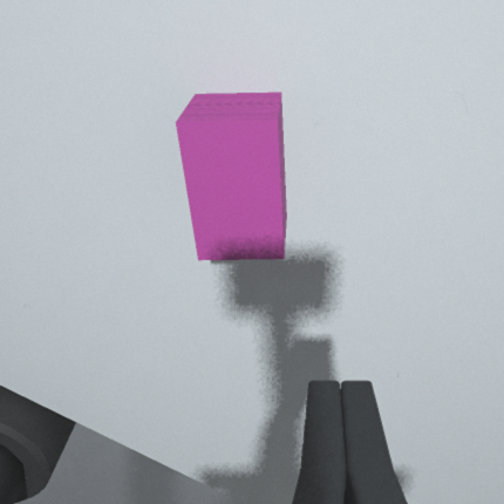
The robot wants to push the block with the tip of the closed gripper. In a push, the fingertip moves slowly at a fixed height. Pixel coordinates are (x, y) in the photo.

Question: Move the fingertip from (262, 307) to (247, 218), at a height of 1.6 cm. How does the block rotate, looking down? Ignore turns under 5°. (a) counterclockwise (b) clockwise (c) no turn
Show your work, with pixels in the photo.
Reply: In the photo, it goes mostly up.
The center of mass is at (239, 176).
The push's line passes through the center of mass.
Pushing up, through the center of mass, slides it with almost no turn.
Answer: c
